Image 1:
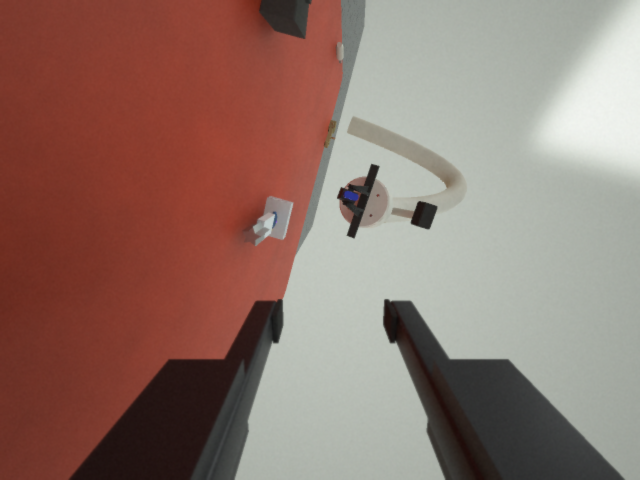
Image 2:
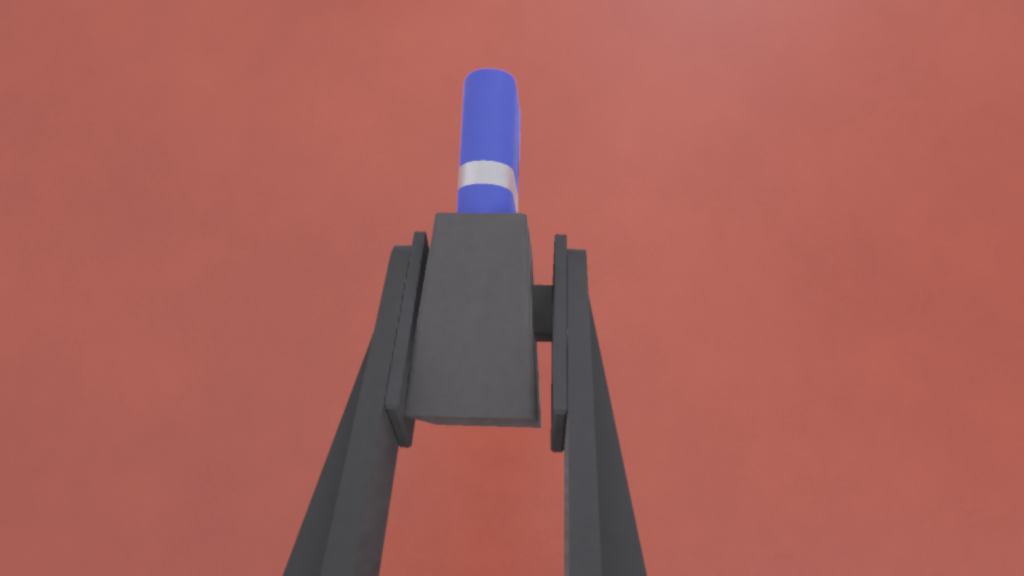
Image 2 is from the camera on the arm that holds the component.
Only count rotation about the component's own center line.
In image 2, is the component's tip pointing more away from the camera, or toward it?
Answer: away
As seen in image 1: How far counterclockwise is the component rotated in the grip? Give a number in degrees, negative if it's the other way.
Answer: -2
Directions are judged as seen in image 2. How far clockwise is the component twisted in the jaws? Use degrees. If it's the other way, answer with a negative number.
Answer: -2
